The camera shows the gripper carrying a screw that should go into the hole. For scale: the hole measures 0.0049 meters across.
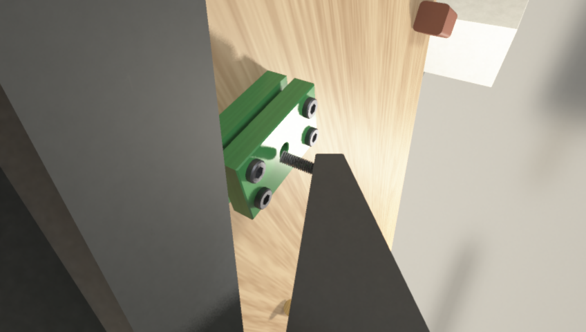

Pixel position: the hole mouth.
(284, 150)
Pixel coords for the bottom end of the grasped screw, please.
(281, 156)
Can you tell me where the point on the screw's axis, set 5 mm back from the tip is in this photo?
(297, 162)
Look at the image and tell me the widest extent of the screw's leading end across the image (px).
13
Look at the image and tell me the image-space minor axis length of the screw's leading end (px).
3
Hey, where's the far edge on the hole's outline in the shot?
(287, 151)
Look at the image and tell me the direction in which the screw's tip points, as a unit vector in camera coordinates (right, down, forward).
[-0.92, -0.37, 0.16]
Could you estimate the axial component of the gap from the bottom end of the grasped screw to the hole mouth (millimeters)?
1.6
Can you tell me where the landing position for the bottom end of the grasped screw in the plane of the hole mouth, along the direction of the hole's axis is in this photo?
(277, 154)
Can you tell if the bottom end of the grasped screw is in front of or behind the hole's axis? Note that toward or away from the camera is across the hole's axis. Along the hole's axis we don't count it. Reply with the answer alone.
in front
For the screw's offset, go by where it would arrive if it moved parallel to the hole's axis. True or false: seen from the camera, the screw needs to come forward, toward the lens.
False
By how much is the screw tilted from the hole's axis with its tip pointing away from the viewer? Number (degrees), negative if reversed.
-14
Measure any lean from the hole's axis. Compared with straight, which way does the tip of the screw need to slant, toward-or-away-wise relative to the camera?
Away from the camera
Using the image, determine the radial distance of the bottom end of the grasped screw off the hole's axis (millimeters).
4.0
